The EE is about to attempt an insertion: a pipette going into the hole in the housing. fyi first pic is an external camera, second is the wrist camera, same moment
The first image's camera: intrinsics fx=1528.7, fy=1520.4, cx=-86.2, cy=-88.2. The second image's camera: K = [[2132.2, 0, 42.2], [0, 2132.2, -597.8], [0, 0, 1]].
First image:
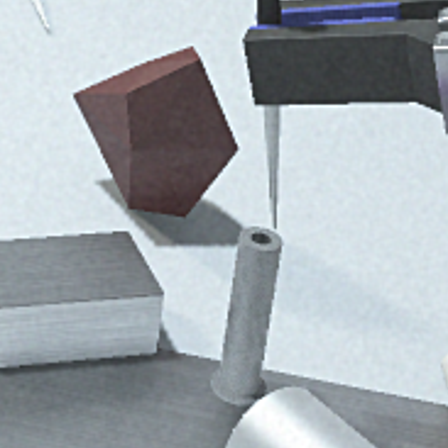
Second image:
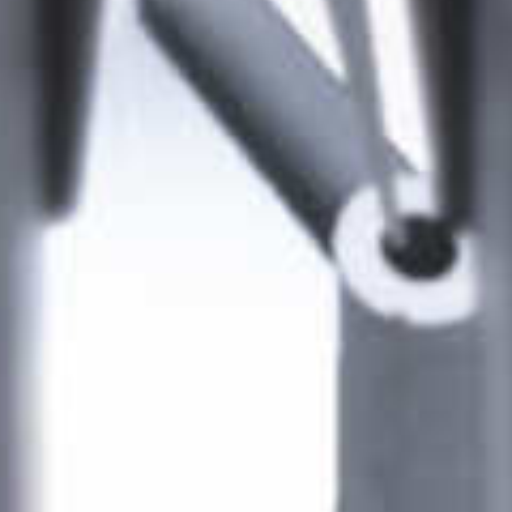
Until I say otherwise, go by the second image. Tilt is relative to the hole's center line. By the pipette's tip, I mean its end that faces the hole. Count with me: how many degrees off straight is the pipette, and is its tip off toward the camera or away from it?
6 degrees, toward the camera.
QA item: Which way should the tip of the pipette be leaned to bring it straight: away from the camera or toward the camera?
The tip should be leaned 6° away from the camera.
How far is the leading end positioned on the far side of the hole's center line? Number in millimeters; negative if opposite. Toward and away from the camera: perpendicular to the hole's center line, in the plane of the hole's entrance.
-4
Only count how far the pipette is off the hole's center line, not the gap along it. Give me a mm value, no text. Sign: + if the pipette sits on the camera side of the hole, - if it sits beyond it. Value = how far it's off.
4
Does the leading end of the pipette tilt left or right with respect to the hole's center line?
right
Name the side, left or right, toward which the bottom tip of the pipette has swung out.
right
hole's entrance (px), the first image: (260, 238)
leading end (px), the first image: (274, 228)
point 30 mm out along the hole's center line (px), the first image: (275, 147)
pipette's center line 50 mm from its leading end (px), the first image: (270, 82)
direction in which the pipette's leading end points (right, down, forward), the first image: [0.13, 0.88, 0.46]
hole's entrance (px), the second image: (419, 247)
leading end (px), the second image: (396, 240)
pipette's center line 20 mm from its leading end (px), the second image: (351, 25)
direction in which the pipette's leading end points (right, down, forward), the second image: [0.22, 0.88, 0.43]
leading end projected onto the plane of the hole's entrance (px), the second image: (394, 288)
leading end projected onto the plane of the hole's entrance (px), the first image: (271, 245)
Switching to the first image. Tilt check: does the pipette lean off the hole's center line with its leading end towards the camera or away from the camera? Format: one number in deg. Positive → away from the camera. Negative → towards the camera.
9
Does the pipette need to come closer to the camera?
No.
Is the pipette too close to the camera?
Yes.
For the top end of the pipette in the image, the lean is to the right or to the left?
left
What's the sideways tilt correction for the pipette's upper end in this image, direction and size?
Right, 8°
